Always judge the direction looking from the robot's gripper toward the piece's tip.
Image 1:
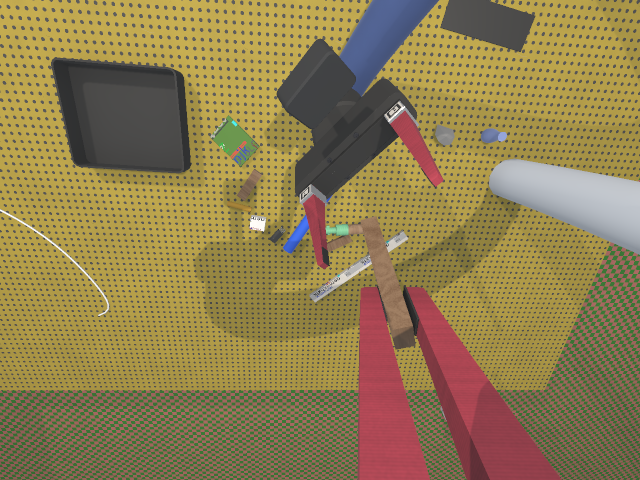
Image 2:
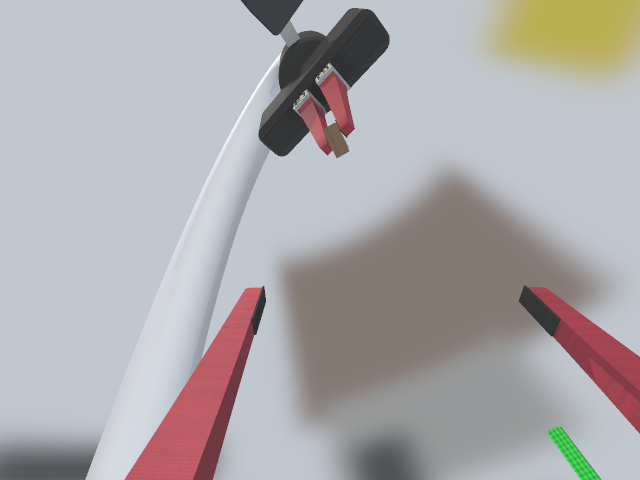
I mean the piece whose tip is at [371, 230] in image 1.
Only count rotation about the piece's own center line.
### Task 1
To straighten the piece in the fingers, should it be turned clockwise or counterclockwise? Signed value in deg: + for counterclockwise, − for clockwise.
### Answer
-14.8

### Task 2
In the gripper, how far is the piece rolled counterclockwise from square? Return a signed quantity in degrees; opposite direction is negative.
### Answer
14.8
